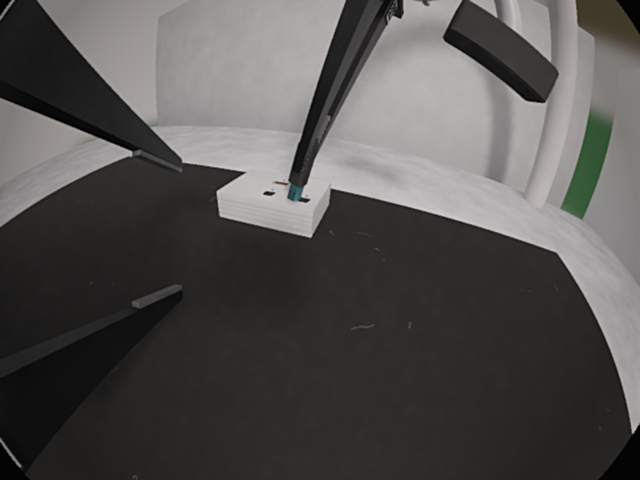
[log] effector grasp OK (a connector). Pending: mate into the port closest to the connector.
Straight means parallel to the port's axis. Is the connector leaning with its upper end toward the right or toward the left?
Its upper end is leaning toward the right.

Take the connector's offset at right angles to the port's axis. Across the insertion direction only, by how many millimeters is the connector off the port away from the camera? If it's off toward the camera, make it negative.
-3 mm

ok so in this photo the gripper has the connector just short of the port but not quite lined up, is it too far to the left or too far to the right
too far to the left
